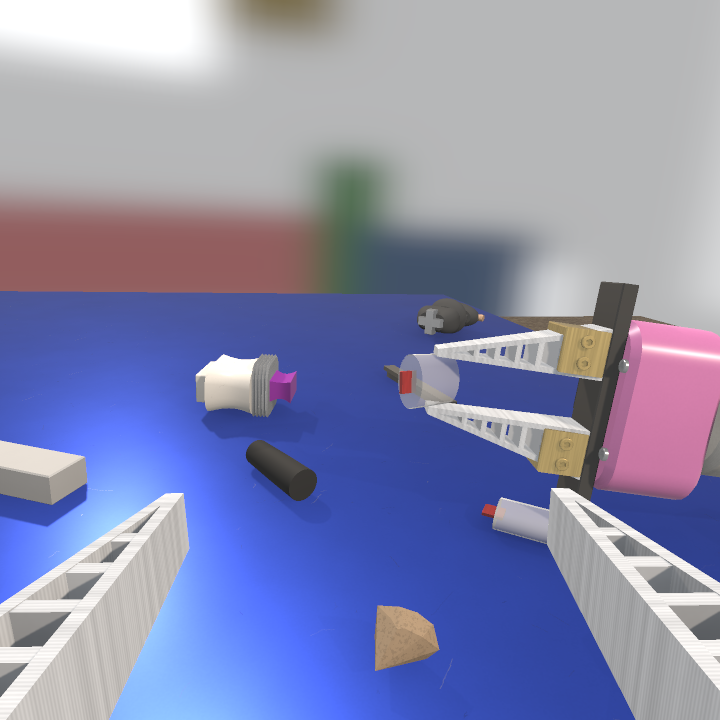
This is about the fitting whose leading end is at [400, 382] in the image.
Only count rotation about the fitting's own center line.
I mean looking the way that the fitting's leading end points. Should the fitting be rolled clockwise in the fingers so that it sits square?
No
